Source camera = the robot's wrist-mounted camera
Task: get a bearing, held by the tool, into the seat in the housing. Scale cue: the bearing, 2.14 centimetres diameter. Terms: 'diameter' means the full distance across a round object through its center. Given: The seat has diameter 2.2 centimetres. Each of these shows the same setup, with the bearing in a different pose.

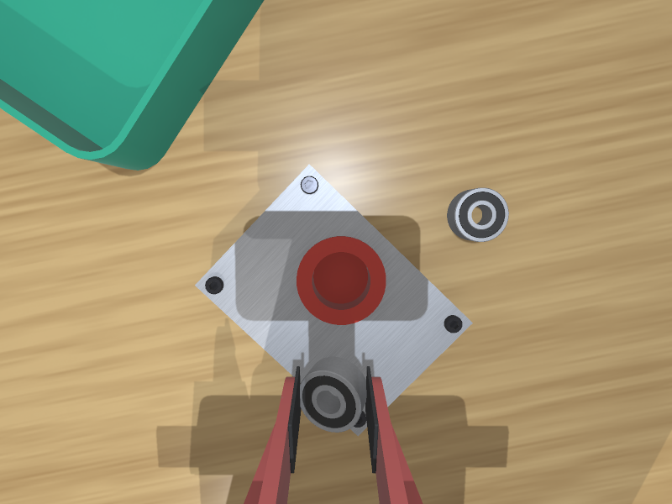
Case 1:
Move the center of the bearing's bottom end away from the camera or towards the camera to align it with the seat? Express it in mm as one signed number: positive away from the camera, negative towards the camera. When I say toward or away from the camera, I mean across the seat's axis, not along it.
-33
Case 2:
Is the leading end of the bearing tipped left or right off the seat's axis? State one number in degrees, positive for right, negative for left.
+19
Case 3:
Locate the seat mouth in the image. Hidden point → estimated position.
[341, 281]
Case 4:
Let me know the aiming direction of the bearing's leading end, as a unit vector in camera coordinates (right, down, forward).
[0.32, -0.17, 0.93]

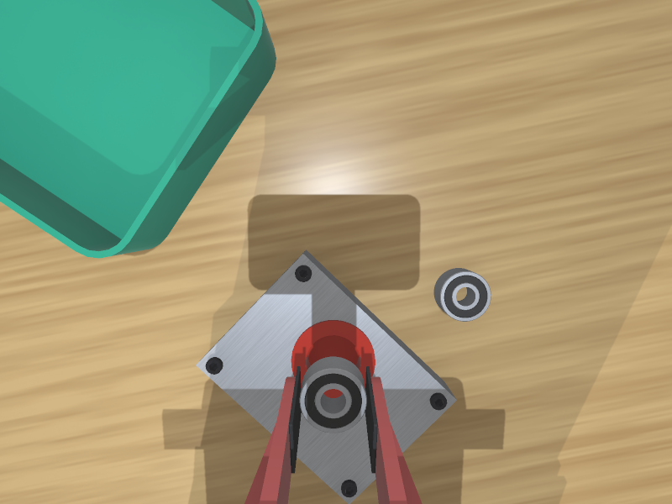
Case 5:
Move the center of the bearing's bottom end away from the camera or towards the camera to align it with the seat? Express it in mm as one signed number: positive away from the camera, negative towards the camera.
0
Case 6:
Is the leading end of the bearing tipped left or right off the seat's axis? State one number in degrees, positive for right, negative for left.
0
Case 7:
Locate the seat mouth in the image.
[333, 362]
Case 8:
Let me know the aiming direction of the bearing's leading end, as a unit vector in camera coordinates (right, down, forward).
[0.00, -0.08, 1.00]

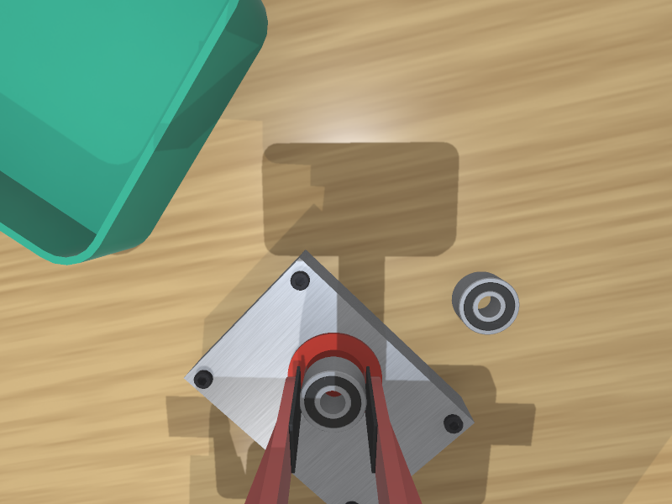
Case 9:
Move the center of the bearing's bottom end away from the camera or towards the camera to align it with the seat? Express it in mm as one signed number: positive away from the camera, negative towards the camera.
0
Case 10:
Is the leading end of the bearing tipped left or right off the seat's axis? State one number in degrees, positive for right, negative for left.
0
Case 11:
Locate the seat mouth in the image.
[334, 378]
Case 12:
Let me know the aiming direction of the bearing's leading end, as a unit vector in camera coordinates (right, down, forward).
[0.05, -0.16, 0.99]

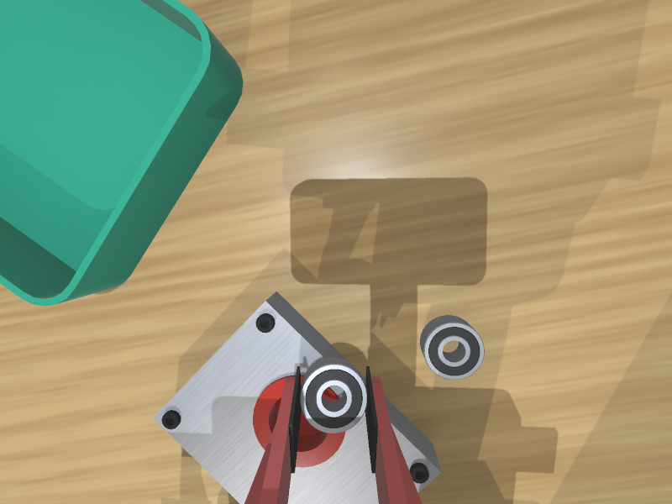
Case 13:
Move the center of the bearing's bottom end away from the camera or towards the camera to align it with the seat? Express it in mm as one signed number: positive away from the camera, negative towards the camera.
+17
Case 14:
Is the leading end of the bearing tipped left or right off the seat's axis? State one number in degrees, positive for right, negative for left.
-6
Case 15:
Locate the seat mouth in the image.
[298, 422]
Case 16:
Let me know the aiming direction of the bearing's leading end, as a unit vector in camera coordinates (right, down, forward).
[-0.06, 0.09, 0.99]

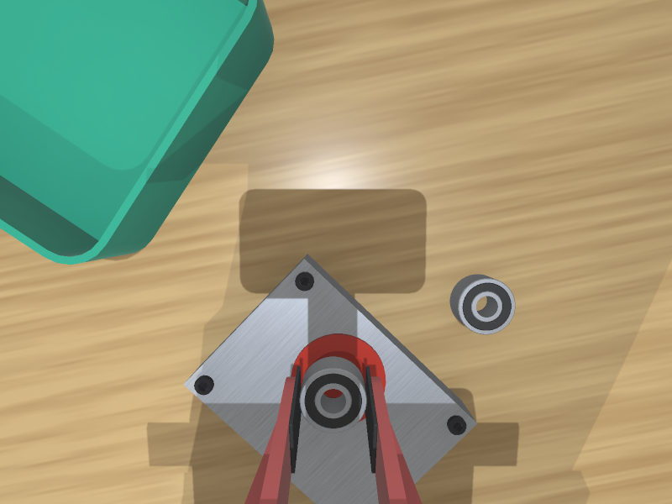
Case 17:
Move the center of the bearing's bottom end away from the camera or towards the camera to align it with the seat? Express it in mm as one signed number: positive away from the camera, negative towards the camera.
0
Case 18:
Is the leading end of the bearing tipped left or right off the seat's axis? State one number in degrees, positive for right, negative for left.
0
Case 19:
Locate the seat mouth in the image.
[338, 381]
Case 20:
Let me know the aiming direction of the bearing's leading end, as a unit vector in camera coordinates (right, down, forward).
[0.00, -0.08, 1.00]

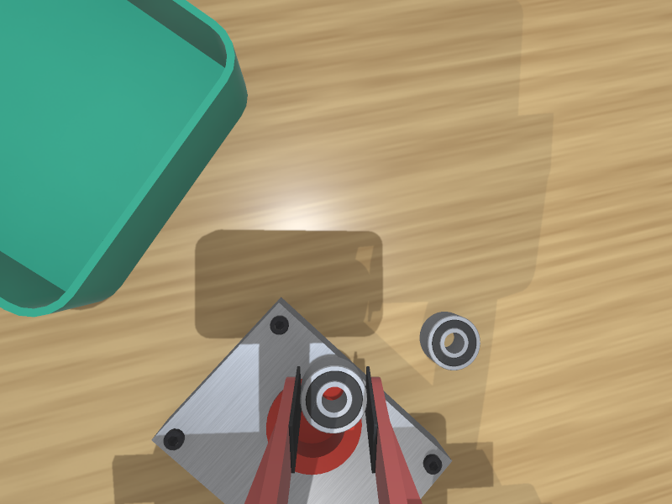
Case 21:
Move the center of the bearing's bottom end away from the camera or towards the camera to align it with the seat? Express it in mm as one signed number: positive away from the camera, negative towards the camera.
+14
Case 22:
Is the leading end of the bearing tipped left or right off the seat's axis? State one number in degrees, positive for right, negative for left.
+1
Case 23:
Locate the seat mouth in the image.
[314, 426]
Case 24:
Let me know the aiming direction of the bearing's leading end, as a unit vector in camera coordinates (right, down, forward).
[-0.08, 0.02, 1.00]

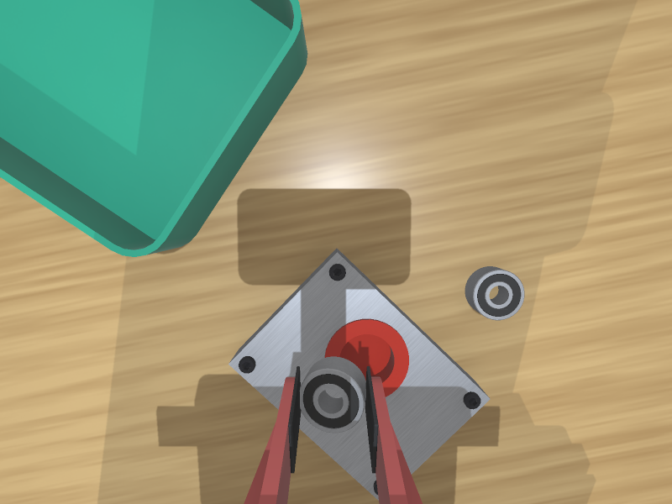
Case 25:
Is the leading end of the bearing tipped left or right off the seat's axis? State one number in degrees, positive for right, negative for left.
+11
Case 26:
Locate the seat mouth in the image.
[366, 361]
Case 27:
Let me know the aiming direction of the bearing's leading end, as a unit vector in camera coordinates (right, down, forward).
[0.18, -0.10, 0.98]

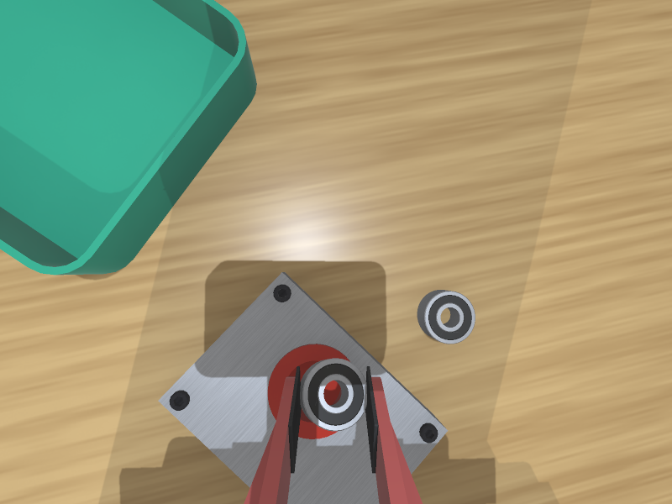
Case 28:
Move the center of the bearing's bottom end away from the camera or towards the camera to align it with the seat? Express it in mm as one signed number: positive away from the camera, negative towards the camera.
+2
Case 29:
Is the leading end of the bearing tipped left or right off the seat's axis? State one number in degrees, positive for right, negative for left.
-10
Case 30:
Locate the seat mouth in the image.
[314, 391]
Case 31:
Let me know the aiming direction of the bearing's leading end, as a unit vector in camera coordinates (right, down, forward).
[-0.22, 0.33, 0.92]
